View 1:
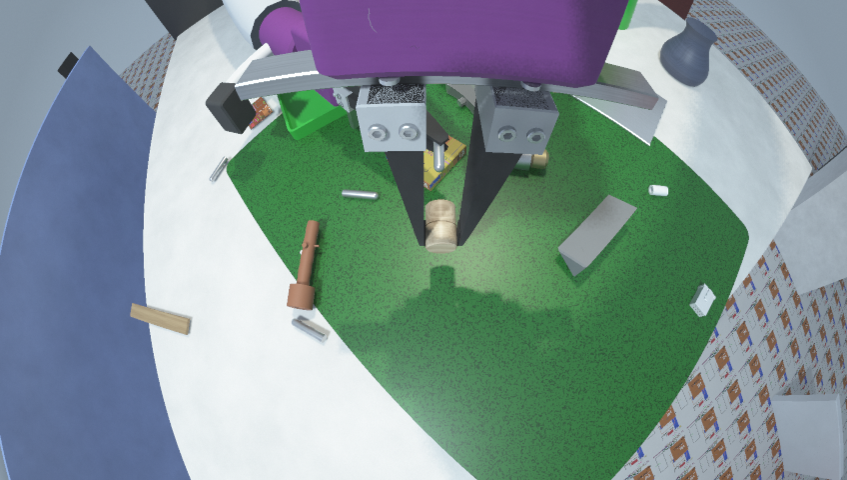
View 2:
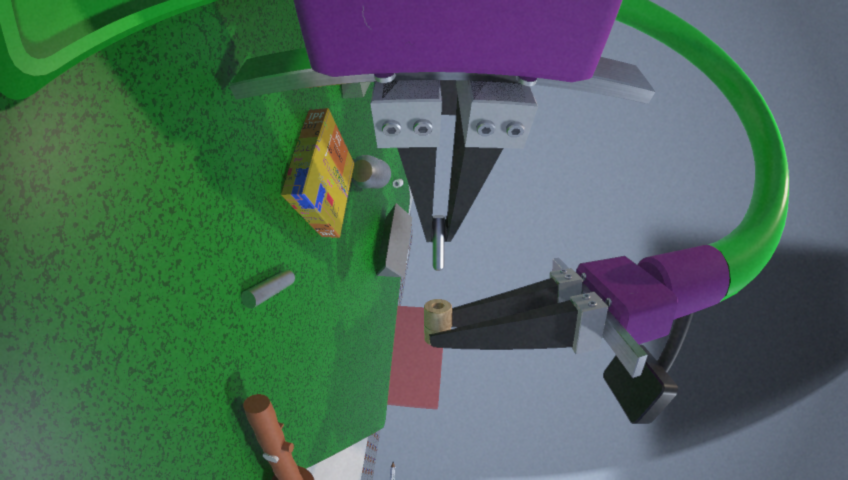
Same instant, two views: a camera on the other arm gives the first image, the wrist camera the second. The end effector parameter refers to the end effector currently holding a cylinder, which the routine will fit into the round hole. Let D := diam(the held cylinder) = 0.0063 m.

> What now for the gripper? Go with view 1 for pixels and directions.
It's lined up and straight, so push it straight in.
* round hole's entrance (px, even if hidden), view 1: (440, 206)
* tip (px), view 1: (439, 171)
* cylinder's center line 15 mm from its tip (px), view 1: (438, 150)
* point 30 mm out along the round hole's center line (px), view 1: (439, 160)
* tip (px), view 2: (438, 270)
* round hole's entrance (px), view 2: (437, 305)
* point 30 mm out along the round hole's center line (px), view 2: (438, 256)
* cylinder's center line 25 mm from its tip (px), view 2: (438, 225)
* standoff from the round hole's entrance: 22.0 mm
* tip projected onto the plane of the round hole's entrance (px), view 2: (438, 305)
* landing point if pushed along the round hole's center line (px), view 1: (440, 206)

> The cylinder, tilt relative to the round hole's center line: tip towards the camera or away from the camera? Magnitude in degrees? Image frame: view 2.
0 degrees
